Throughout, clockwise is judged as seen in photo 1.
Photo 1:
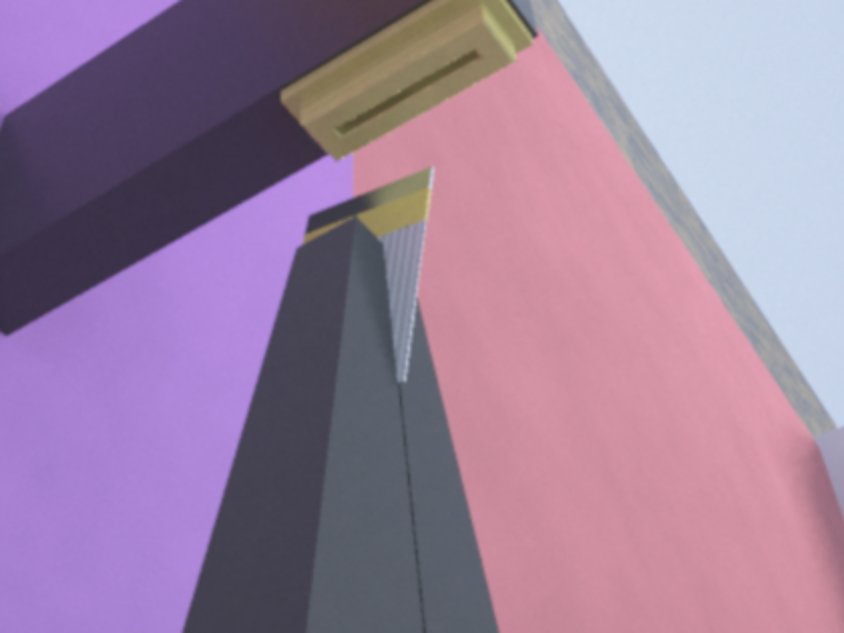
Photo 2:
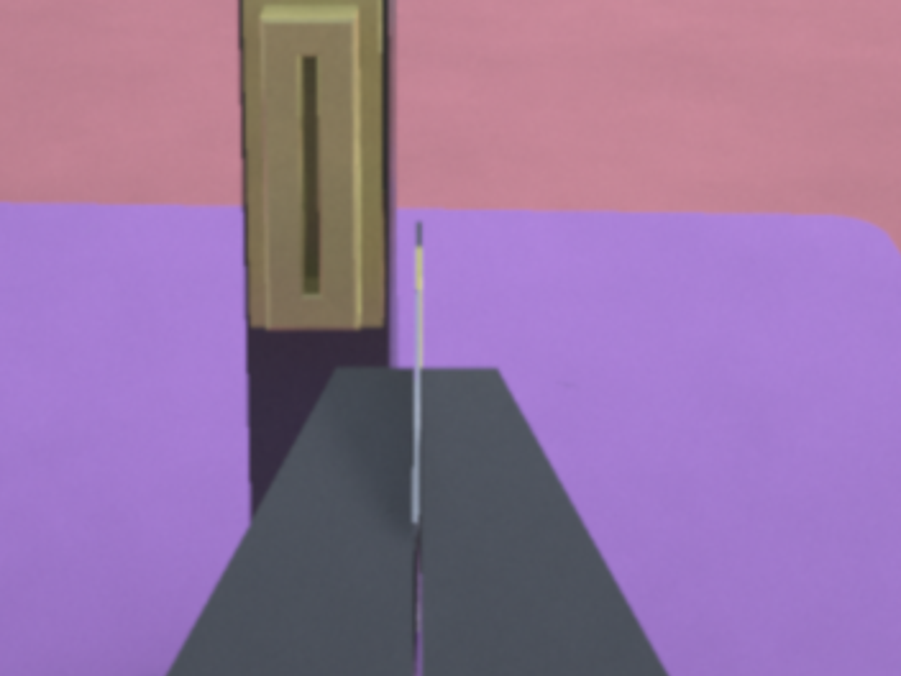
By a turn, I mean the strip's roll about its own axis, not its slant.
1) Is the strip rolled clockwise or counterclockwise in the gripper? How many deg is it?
0°
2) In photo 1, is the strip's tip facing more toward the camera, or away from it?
Away
